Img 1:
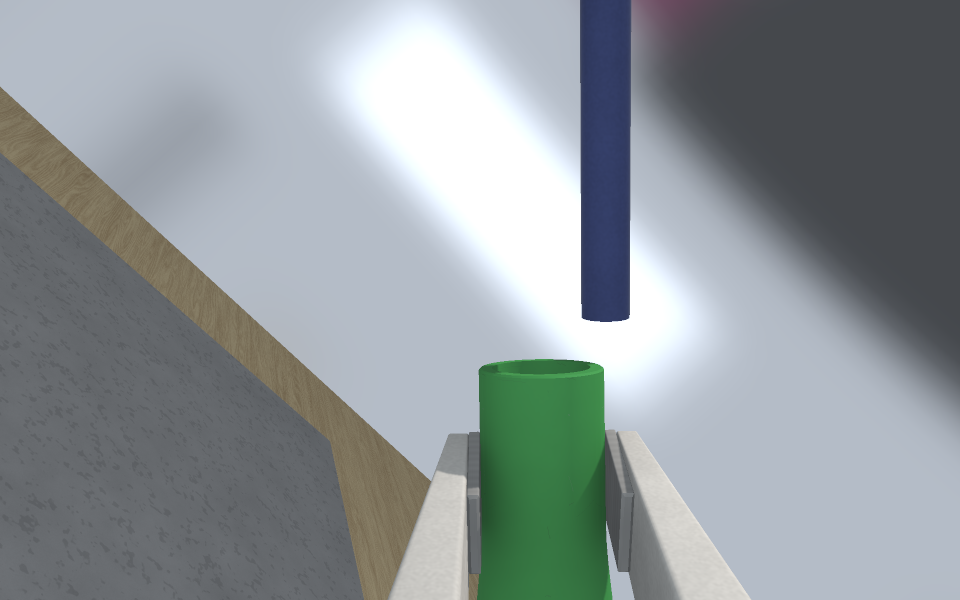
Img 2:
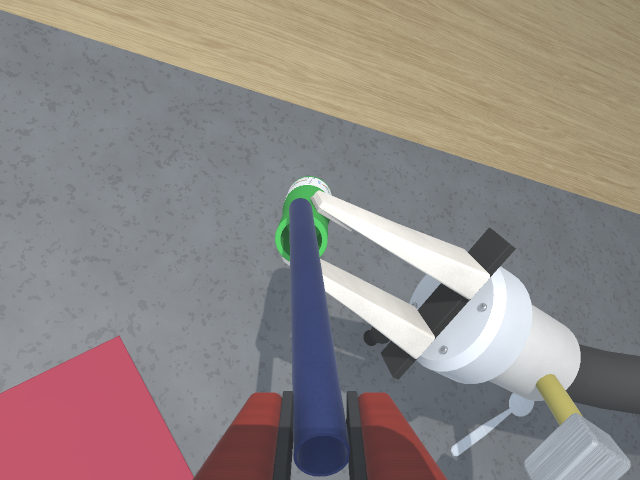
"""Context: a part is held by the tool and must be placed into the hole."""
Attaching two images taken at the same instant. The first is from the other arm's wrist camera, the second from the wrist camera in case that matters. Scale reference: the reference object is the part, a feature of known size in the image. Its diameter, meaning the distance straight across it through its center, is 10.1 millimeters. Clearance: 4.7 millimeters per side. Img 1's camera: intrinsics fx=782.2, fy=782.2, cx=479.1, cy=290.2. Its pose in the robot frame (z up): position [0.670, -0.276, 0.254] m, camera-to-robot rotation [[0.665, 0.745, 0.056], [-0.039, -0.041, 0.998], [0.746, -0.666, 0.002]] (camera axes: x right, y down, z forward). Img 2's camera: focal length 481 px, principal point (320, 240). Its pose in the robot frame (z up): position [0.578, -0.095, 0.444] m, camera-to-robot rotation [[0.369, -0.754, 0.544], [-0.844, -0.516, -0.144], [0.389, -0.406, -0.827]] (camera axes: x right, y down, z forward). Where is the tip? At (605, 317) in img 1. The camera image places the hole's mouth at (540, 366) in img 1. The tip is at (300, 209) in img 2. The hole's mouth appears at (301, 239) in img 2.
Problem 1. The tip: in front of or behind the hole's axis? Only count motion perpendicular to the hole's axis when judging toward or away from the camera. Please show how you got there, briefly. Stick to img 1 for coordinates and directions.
Img 1: tip at (605, 317), hole at (540, 366)
Img 2: tip at (300, 209), hole at (301, 239)
Let g be the gap along the axis, d the offset away from img 1's camera, and s the offset to the right in img 1
s ≈ 13.3 mm
In img 1 it looks 10.4 mm out along the axis: 0.99 g + 0.14 d - 0.01 s = 10.4
In img 2 it looks -3.0 mm across the axis (right is positive): -0.87 d + 0.49 s = -3.0
Solving: g = 9.1 mm, d = 10.9 mm
Final answer: Behind
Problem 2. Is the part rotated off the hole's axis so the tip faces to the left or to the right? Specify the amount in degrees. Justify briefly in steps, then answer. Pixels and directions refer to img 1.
Tip at (605, 317)
50 mm back along its center line: (605, 74)
If it were straight, that would be at (602, 78)
The difference has a component of 1.8 px to the right
At about 4.93 px/mm, that's 1.8 / 4.93 = 0.4 mm
Its tail end leans asin(0.4 / 50) = 0° that way
Final answer: 0°
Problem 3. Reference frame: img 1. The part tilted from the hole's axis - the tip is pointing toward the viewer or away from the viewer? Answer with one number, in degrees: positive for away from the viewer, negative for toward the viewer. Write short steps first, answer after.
If it were straight, the part would be seen about 86° from end-on
It's seen about 79° from end-on
Its tail end leans 86 - 79 = 7° toward the viewer, so its tip points away from the viewer
Final answer: 7
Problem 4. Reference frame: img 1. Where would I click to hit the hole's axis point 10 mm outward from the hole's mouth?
(540, 317)
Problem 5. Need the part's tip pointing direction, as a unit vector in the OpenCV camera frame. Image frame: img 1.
[0.02, 0.99, 0.16]
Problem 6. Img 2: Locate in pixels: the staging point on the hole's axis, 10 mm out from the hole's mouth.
(299, 246)
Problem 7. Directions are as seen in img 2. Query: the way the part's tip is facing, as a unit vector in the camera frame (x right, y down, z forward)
[-0.06, -0.37, 0.93]
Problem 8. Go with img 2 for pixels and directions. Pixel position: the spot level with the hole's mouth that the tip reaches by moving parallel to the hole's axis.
(301, 204)
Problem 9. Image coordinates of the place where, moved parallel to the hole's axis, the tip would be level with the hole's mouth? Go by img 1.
(605, 359)
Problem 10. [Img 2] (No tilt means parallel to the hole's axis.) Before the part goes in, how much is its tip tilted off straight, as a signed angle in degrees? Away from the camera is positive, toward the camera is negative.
-3°
